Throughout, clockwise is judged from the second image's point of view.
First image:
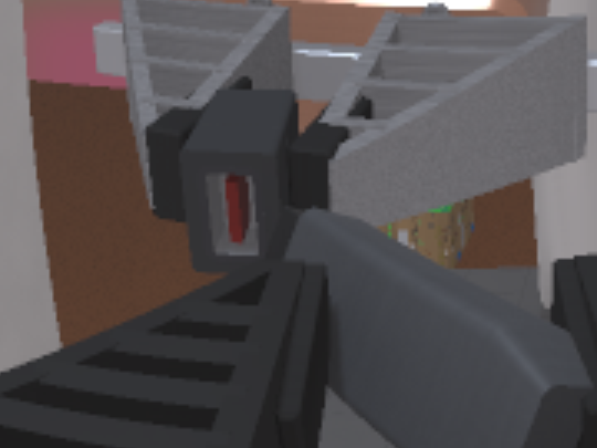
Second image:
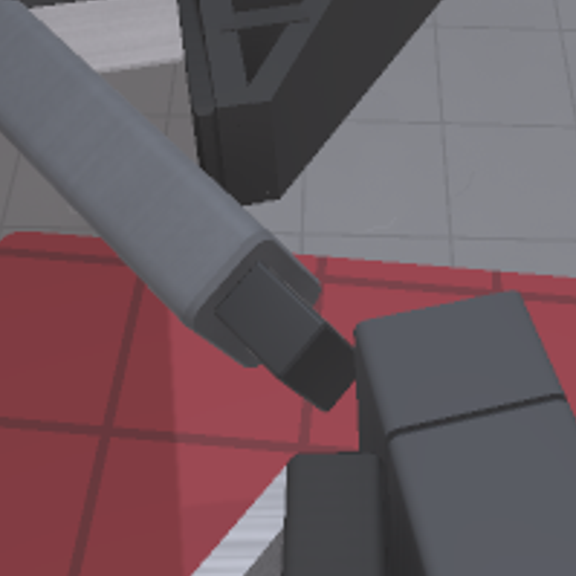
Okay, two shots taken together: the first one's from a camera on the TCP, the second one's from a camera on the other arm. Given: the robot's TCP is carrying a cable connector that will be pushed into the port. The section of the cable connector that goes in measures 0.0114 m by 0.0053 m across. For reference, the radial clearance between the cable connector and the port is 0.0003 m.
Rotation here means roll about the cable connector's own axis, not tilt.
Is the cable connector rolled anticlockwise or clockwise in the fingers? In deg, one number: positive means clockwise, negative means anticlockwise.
-24
